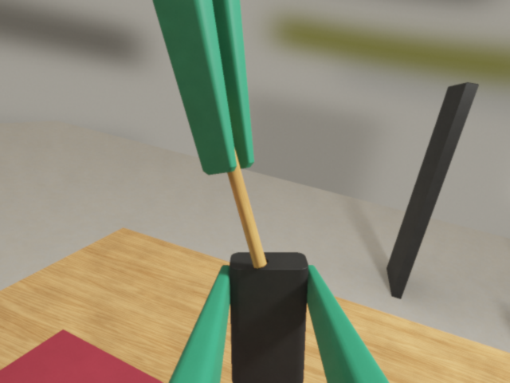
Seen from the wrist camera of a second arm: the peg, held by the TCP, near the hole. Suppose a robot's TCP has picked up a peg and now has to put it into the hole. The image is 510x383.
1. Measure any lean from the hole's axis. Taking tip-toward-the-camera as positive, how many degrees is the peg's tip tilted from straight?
6 degrees
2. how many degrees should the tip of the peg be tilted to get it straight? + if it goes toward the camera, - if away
-6°
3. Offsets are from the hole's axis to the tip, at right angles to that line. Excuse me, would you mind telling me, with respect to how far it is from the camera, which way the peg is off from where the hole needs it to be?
Too near the camera
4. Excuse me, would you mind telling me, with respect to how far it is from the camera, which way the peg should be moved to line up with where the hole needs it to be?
Farther from the camera
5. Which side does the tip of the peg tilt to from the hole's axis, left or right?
Right
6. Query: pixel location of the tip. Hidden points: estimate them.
[260, 266]
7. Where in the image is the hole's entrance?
[260, 261]
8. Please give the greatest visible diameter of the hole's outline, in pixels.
17
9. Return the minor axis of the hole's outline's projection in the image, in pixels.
7
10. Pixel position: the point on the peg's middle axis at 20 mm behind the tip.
[248, 222]
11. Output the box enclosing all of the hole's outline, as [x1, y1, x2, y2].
[251, 257, 268, 265]
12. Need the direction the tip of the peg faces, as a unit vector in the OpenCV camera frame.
[0.26, 0.96, 0.14]
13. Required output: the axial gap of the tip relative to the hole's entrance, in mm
1.2
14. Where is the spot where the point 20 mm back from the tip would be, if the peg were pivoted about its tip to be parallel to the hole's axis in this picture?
[260, 222]
